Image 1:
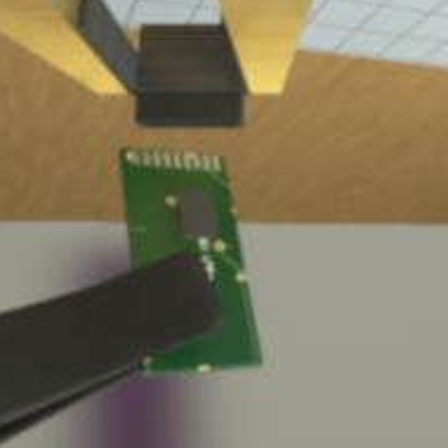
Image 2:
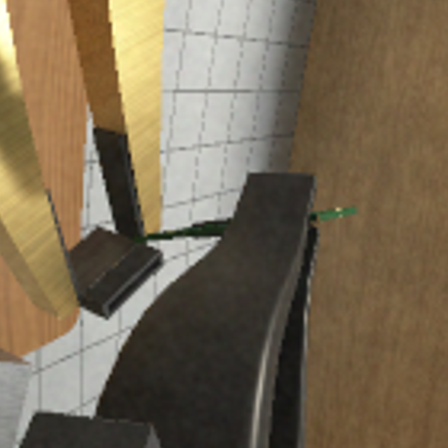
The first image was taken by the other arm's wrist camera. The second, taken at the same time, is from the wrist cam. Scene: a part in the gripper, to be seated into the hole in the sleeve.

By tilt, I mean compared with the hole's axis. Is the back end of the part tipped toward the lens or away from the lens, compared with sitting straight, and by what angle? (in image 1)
Toward the lens, 19°
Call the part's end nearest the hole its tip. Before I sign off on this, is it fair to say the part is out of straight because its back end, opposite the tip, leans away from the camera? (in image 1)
No
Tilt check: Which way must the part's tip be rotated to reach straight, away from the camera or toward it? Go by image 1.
The tip must be rotated 19° toward the camera.
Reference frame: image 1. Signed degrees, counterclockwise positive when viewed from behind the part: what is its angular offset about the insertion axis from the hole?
-29
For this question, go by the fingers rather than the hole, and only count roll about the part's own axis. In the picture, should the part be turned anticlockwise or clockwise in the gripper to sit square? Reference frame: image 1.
anticlockwise
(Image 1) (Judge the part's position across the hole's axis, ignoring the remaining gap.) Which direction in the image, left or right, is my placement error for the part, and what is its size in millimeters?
Left, 3.3 mm
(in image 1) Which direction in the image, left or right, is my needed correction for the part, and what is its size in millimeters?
Right, 3.3 mm
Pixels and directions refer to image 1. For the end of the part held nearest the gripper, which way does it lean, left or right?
right
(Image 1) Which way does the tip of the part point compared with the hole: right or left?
Left
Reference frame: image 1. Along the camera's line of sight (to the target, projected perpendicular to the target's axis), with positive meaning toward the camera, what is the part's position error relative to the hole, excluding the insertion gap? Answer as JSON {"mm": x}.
{"mm": 18.9}
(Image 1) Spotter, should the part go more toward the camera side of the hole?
No
